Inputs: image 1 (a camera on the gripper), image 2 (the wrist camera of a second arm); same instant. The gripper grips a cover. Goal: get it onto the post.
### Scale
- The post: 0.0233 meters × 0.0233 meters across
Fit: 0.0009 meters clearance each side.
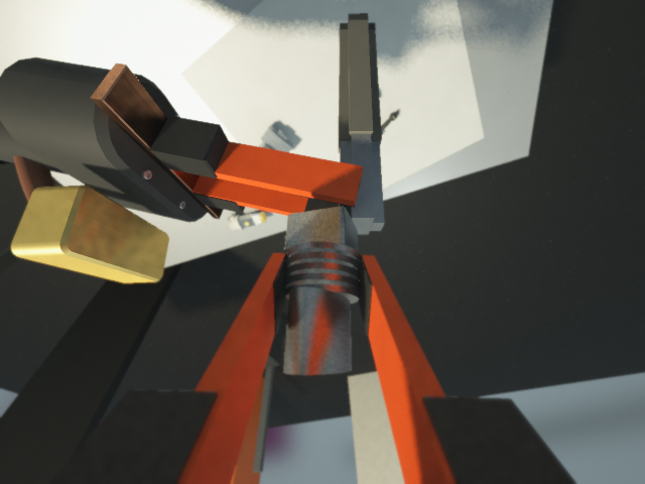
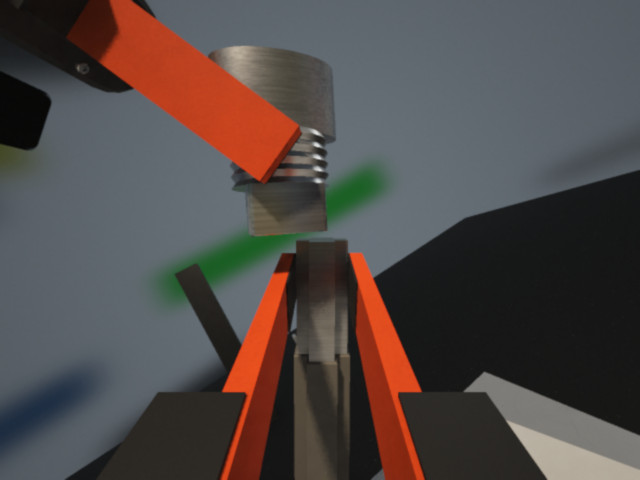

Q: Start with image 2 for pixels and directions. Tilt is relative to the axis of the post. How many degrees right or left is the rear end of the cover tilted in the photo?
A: 3° left.
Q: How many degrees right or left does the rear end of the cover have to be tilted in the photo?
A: 3° right.
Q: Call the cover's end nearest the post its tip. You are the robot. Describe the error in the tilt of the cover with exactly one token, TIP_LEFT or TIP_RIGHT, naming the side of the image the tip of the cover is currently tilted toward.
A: TIP_RIGHT
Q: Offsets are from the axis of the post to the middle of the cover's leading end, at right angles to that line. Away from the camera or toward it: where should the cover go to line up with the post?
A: Away from it
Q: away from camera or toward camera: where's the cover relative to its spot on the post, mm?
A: toward camera, 18.2 mm
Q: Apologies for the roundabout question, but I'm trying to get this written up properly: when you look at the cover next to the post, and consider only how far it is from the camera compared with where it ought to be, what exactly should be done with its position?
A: Move it farther from the camera
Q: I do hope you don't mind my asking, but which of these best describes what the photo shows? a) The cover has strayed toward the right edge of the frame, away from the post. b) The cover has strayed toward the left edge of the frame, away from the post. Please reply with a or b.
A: b
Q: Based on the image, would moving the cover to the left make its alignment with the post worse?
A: Yes
